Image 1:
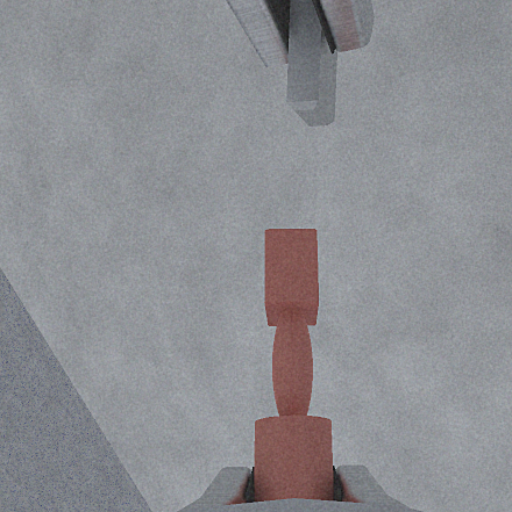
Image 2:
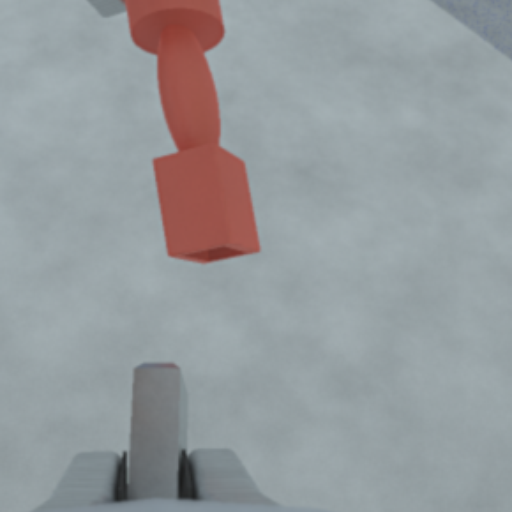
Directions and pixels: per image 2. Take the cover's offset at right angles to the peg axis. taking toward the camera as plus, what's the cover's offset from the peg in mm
-13.8 mm

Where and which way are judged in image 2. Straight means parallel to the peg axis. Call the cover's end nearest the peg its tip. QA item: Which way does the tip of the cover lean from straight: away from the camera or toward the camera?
The tip leans 18° away from the camera.

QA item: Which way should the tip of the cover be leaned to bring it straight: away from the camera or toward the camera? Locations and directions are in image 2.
The tip should be leaned 18° toward the camera.

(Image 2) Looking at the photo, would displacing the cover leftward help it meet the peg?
Yes

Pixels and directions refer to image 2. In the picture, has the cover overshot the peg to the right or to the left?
It has overshot to the right.

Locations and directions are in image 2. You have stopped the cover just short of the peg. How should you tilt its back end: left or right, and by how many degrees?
Right, 10°
